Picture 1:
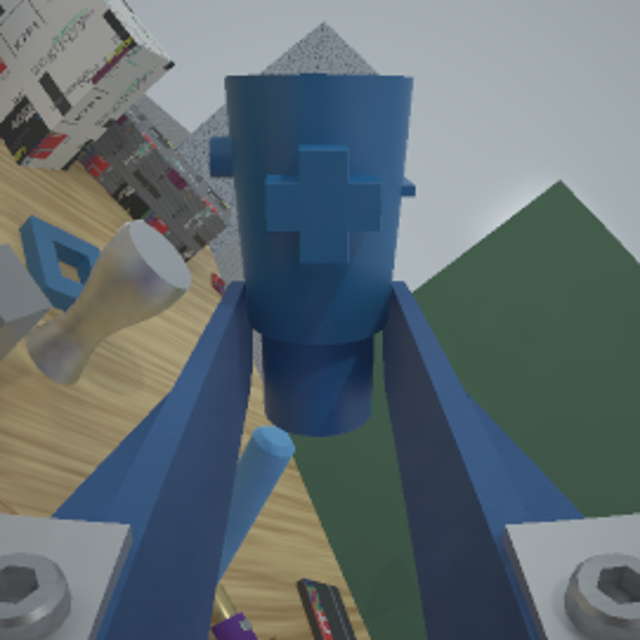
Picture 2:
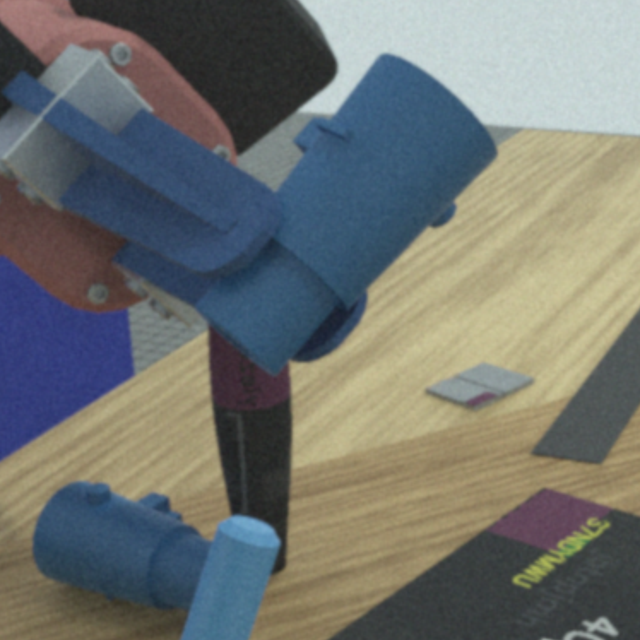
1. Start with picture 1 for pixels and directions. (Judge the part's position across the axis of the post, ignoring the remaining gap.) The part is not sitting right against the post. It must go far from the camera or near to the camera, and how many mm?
Far from the camera, by 24.9 mm.
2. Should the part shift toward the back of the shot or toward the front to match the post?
Toward the back
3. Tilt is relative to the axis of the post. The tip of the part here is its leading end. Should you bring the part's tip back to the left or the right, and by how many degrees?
The left, 26°
